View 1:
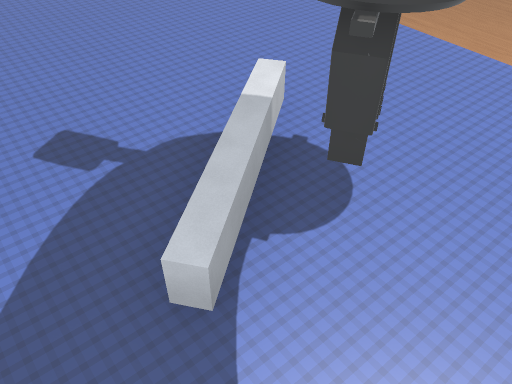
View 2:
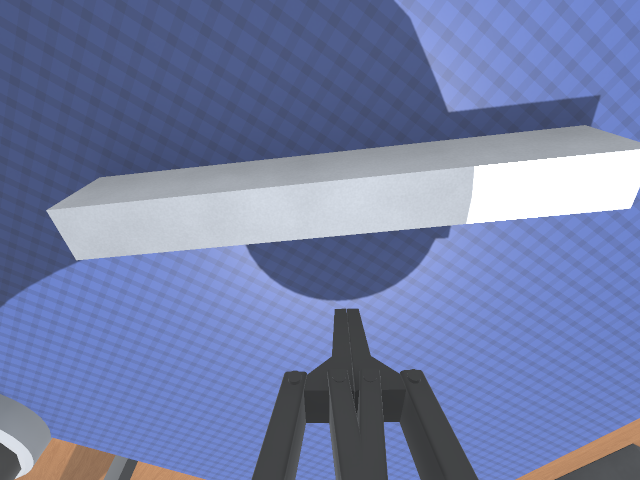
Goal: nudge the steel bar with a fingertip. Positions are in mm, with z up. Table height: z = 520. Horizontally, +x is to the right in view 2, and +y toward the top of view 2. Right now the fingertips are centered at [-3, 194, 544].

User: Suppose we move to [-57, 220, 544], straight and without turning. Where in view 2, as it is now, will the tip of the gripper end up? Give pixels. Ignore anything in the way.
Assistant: [216, 279]

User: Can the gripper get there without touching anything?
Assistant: Yes.

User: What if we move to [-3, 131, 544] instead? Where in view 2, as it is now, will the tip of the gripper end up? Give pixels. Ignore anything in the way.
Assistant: [341, 406]

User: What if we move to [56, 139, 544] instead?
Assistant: [451, 398]
